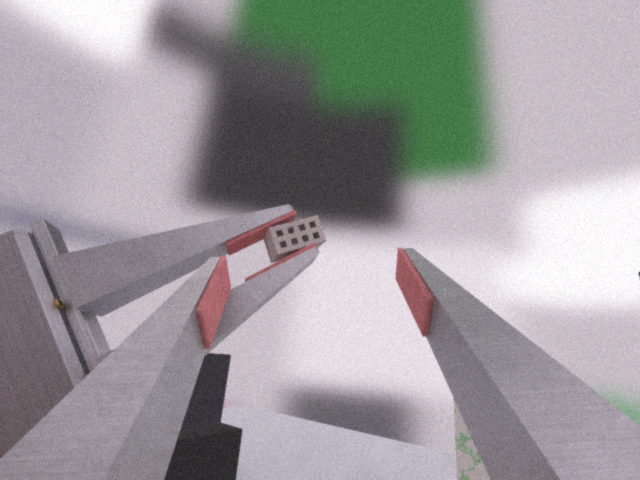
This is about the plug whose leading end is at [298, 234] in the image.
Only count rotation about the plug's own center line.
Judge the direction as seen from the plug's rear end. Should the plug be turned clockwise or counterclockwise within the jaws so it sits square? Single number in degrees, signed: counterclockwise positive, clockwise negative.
-11.0
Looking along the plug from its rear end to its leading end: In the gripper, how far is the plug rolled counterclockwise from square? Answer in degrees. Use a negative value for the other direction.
+11.0
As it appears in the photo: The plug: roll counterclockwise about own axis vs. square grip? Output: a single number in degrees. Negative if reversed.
-11.0
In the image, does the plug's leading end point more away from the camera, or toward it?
toward
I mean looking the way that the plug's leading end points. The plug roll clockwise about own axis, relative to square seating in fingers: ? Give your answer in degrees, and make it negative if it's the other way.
-11.0
